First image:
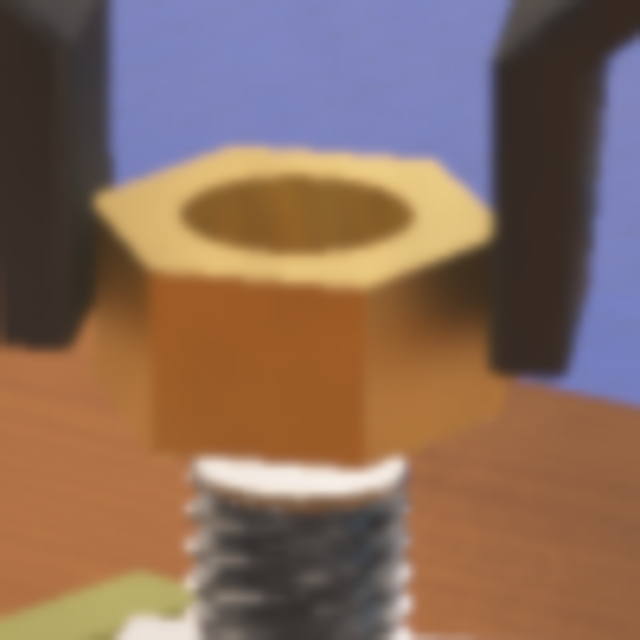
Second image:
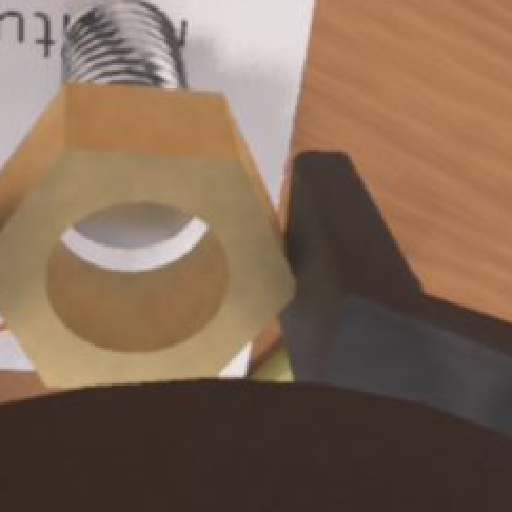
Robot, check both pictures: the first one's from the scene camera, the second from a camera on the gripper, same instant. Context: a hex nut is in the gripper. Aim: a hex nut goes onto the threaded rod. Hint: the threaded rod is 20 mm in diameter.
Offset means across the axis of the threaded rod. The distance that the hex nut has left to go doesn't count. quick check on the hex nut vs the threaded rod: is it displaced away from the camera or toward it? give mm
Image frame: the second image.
toward the camera, 3.9 mm
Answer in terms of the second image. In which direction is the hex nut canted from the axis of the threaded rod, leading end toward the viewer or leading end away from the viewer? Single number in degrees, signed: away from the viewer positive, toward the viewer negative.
5
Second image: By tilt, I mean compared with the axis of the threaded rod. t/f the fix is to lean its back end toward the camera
false
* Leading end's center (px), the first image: [297, 397]
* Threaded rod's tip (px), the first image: [299, 461]
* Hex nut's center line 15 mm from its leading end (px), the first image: [297, 235]
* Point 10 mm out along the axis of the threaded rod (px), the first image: [300, 352]
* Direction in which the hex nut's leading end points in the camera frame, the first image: [0.01, 0.97, 0.23]
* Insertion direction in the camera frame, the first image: [0.00, 0.99, 0.16]
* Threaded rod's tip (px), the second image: [130, 195]
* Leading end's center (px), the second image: [131, 202]
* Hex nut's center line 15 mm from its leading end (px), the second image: [136, 271]
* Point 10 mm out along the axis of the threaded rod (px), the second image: [133, 241]
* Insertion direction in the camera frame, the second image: [0.00, -0.62, 0.79]
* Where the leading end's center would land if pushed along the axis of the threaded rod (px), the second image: [129, 170]
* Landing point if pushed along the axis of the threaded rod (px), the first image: [296, 475]
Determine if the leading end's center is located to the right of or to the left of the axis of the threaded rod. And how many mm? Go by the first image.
Left, 0.3 mm
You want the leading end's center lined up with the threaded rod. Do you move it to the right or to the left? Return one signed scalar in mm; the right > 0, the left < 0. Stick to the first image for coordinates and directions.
0.3
